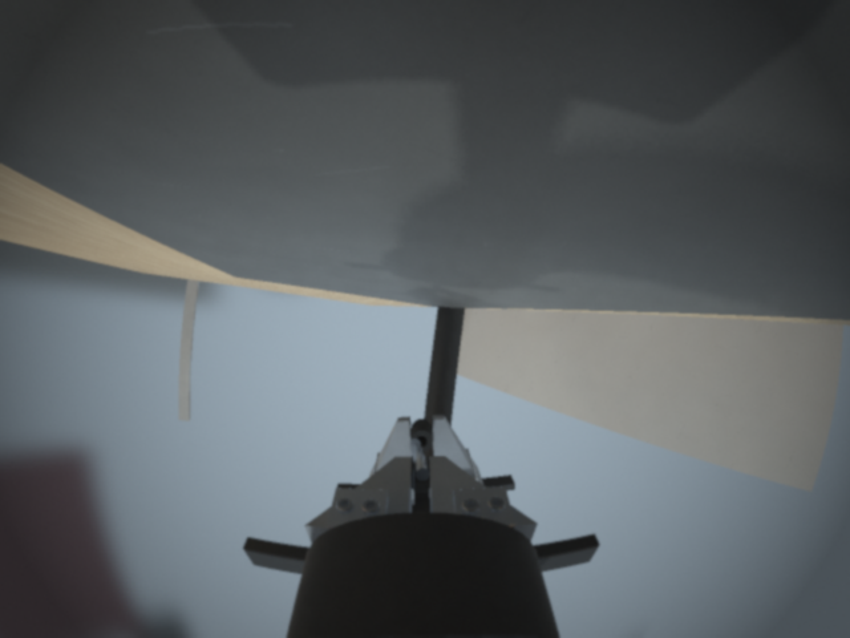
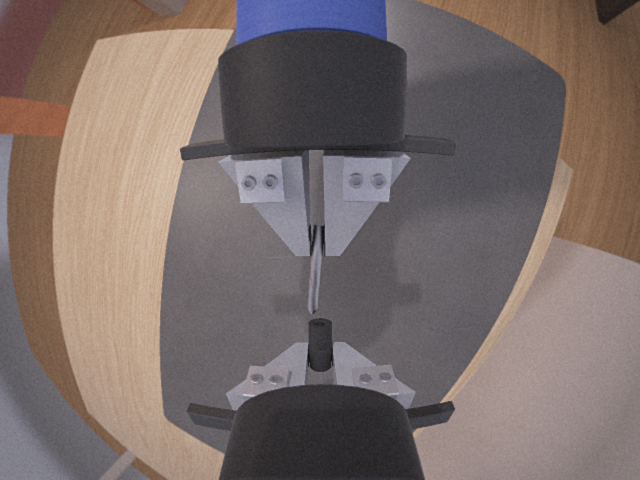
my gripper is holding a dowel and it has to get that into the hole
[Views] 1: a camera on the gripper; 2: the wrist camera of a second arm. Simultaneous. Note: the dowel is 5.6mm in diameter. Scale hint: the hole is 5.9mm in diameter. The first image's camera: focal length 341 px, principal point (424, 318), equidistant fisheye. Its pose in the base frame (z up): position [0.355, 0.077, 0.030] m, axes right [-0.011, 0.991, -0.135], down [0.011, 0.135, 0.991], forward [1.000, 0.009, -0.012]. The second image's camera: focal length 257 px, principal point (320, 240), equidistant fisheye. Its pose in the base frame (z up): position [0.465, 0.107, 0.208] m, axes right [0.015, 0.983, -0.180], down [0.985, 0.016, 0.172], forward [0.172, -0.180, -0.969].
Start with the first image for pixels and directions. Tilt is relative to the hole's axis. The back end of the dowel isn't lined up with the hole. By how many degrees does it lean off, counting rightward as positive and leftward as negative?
+5°
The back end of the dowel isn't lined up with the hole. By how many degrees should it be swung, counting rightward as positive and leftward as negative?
-5°
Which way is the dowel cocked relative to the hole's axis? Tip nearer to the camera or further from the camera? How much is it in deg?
1° further
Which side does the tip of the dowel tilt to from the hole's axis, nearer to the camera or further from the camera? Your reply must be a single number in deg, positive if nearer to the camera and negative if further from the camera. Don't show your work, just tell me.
-1
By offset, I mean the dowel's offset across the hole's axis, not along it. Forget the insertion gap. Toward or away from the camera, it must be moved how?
Away from the camera
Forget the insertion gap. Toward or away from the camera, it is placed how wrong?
Too much toward the camera
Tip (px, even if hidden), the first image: (413, 441)
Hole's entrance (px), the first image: (421, 441)
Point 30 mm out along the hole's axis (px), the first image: (422, 460)
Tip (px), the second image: (312, 313)
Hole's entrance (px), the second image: (320, 323)
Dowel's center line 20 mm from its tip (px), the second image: (315, 276)
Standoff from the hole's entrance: 5 mm
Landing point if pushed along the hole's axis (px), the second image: (312, 321)
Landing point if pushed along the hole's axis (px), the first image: (414, 439)
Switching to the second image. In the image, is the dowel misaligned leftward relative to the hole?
Yes
